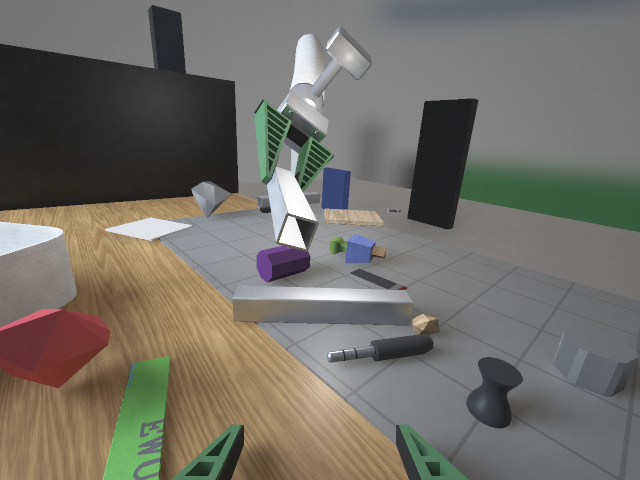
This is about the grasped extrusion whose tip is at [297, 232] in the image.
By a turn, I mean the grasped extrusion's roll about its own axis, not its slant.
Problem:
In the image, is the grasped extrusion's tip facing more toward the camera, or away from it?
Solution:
toward

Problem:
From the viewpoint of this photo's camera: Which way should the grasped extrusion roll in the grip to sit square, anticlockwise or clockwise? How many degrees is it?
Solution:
16.0 degrees clockwise
